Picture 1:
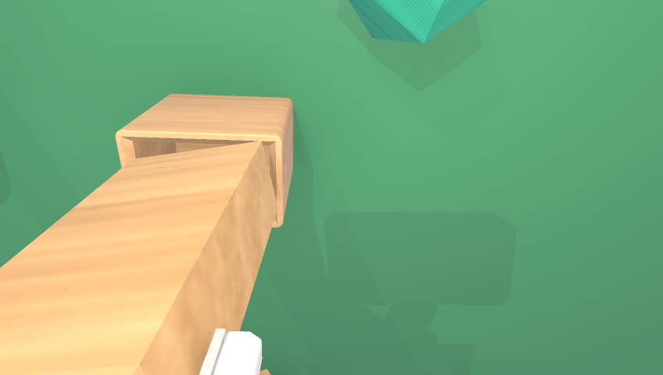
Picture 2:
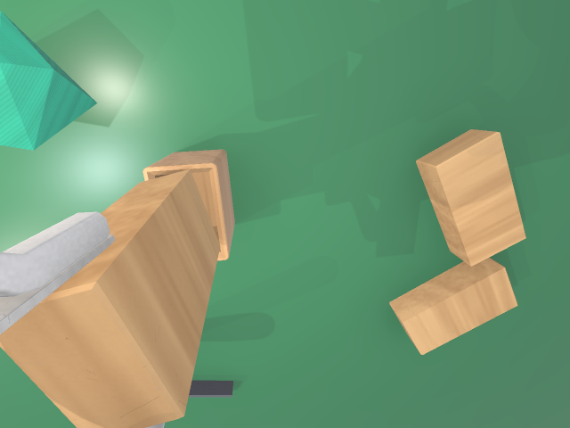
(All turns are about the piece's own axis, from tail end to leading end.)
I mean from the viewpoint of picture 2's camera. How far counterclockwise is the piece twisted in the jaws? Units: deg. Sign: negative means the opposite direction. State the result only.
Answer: 11
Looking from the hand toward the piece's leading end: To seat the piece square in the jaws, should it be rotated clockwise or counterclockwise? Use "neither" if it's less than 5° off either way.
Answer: clockwise
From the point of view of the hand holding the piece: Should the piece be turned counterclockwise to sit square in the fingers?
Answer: no
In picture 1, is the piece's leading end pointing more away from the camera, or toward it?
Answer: away
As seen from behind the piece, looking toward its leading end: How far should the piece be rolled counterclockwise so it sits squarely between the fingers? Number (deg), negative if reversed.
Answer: -11
